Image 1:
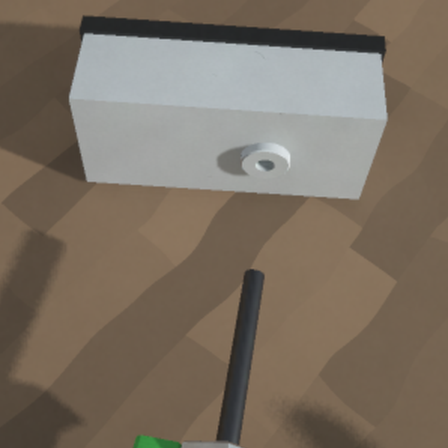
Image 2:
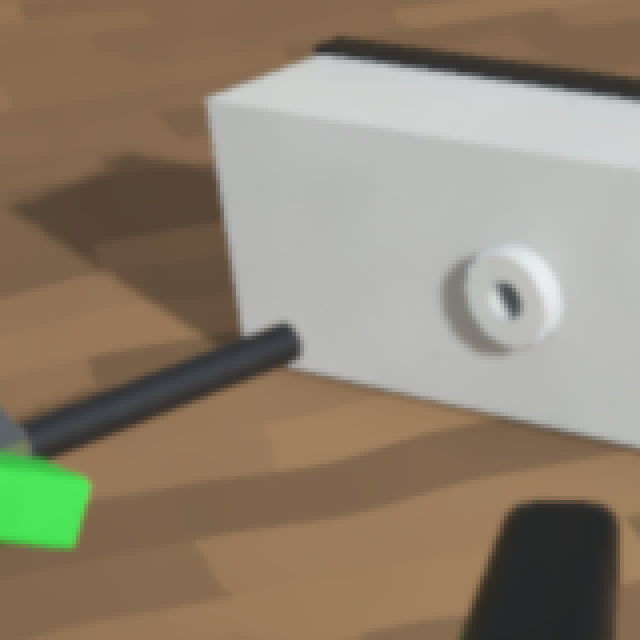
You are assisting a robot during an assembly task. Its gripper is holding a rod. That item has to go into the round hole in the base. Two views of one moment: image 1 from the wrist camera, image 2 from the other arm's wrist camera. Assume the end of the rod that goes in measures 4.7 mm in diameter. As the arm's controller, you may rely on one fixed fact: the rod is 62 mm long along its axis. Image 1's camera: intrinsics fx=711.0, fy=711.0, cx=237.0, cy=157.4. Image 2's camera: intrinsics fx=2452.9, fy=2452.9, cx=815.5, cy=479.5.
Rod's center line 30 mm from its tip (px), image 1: (233,404)
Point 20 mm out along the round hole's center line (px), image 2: (401,357)
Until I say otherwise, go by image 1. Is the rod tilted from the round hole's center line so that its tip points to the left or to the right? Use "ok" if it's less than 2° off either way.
Right
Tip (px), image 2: (288,342)
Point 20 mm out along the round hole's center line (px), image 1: (263,231)
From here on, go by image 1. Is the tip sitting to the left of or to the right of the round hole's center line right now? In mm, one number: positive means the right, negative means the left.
-2
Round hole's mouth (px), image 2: (505,301)
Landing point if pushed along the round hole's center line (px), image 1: (258,148)
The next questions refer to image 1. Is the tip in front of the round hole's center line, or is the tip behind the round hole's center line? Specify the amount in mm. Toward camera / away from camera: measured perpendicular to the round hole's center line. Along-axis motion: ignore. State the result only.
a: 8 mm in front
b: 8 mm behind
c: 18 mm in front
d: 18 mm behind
a
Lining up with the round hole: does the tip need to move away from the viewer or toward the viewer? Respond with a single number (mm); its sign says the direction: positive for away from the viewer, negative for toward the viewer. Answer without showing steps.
8
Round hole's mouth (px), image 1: (265,165)
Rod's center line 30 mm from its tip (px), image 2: (68,428)
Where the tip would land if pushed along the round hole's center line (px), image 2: (485,241)
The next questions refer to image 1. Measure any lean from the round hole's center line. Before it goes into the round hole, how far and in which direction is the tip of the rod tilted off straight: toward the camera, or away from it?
2° away from the camera
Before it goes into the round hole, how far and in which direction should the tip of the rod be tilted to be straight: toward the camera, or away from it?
2° toward the camera
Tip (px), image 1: (254,274)
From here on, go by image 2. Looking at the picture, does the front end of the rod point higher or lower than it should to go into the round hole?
lower
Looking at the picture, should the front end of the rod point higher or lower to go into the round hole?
higher
